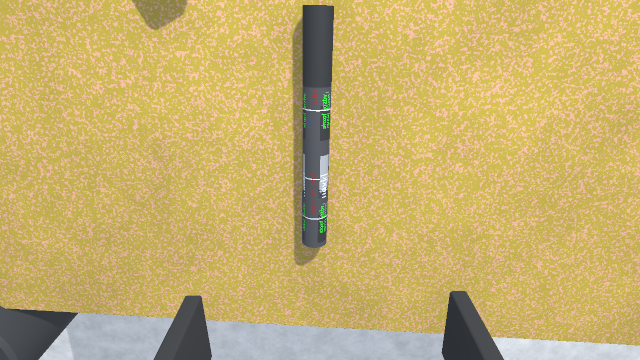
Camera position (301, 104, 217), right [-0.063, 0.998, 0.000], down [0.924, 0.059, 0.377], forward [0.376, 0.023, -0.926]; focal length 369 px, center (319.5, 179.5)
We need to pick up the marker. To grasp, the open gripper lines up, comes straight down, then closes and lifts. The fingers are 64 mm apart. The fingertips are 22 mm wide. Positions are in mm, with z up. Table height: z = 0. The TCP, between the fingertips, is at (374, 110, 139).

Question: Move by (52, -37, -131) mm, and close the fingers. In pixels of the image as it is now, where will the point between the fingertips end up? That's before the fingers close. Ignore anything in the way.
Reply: (260, 234)

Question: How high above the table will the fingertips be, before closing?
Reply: 8 mm

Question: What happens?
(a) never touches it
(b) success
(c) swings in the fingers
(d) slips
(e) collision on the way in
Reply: e

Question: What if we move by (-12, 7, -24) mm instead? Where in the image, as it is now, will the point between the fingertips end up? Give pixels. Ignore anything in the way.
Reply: (349, 239)
